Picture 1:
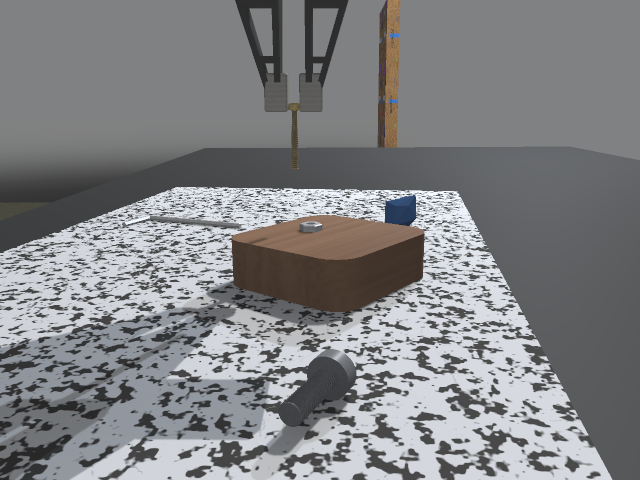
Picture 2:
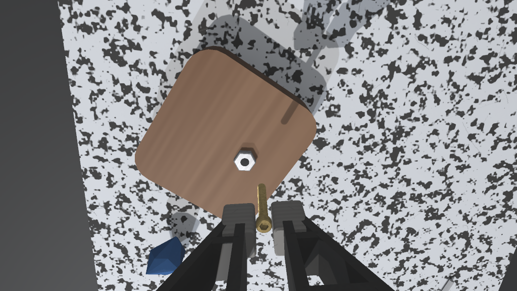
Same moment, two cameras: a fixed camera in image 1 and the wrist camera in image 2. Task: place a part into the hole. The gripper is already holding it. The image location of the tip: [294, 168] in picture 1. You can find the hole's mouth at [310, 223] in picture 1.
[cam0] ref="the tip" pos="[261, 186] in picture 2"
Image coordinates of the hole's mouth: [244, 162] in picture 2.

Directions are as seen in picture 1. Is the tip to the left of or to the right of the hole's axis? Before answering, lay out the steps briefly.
Tip at [294, 168], hole at [310, 223]
Gap along the axis ≈ 22.8 mm
Pushed straight in, it lands at [295, 223]
Its miss has a component of 14.9 px to the left
Scale that way ≈ 2.39 px/mm
Offset = 14.9 / 2.39 = 6.2 mm
Answer: left
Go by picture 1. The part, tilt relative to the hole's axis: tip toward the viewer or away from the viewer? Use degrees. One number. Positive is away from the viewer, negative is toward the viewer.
3
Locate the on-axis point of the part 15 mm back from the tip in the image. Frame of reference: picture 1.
[294, 131]
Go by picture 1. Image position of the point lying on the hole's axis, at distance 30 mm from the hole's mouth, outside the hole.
[310, 151]
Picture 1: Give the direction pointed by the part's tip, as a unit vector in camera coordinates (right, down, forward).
[0.00, 0.96, 0.28]
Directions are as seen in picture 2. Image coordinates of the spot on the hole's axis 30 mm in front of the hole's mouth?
[244, 198]
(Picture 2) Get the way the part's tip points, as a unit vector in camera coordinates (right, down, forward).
[-0.02, -0.31, 0.95]
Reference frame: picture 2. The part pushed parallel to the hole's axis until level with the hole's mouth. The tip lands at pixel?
[259, 161]
